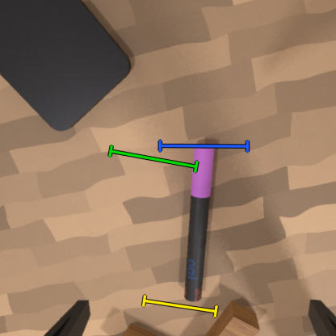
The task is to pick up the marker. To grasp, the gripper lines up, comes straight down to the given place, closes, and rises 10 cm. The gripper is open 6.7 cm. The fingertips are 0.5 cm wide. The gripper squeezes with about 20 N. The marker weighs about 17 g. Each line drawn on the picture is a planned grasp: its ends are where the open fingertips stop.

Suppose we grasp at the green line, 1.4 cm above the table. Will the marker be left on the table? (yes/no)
yes
